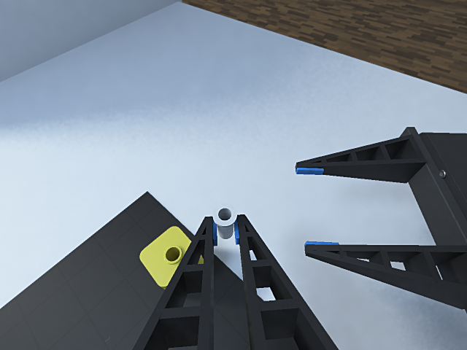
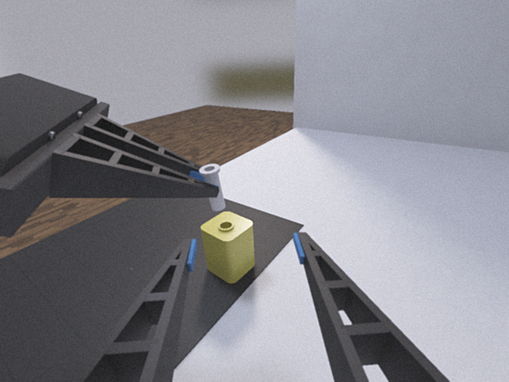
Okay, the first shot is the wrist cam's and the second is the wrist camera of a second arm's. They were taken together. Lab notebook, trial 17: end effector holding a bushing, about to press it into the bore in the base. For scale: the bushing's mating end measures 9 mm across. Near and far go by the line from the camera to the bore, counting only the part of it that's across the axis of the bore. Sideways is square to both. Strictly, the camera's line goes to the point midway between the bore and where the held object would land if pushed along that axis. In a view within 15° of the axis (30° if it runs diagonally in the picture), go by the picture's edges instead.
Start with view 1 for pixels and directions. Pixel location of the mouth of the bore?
(172, 254)

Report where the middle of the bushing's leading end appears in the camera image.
(225, 231)

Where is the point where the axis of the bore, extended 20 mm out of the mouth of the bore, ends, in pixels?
(165, 245)

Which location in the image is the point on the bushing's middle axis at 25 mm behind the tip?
(225, 216)

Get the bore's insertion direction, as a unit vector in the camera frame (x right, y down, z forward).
[0.06, 0.58, 0.81]

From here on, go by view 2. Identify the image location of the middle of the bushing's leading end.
(218, 206)

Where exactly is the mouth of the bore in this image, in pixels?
(225, 225)

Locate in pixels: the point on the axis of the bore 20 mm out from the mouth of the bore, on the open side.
(223, 205)

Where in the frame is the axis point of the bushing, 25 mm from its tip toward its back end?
(210, 173)

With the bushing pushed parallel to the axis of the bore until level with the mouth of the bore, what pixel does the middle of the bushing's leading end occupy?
(225, 260)

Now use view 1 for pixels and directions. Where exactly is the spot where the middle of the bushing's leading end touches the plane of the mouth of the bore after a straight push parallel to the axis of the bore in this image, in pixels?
(231, 255)

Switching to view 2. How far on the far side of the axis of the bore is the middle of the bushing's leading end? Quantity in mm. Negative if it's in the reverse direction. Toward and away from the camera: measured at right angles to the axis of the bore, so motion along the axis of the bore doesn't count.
-44

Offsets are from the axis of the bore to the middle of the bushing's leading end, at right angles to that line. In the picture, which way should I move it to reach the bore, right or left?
right

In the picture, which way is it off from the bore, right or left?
left
